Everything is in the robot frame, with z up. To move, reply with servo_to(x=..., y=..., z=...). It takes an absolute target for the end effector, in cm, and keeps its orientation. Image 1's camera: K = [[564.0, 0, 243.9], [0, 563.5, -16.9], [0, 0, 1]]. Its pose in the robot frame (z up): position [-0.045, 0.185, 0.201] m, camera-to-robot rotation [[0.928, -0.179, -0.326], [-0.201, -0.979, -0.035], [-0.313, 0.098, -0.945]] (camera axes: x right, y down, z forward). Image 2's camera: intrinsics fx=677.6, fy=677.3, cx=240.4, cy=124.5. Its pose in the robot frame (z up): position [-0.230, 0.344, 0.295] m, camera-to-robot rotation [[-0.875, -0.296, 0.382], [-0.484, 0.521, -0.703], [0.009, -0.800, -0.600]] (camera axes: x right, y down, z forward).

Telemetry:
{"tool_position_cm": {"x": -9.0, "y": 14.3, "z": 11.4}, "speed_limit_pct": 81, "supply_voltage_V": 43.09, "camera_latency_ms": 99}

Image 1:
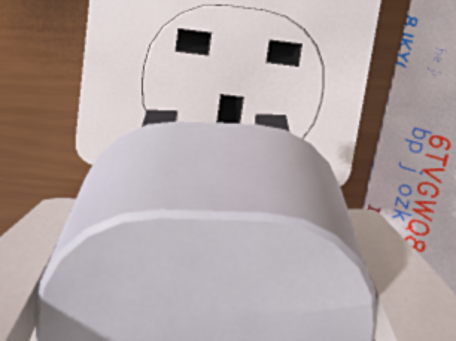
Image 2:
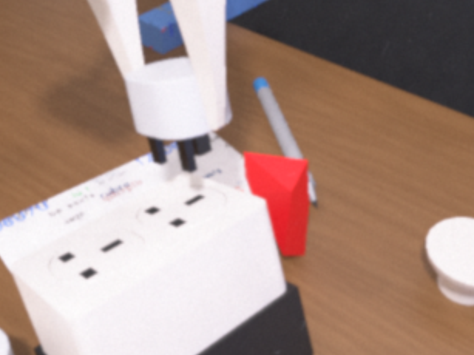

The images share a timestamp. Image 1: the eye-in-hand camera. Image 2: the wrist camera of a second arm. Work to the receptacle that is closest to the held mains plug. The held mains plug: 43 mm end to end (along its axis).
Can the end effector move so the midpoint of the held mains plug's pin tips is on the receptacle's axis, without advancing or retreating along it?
servo_to(x=-8.4, y=15.1, z=11.3)
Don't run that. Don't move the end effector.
servo_to(x=-9.0, y=14.3, z=11.4)
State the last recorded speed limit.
81%
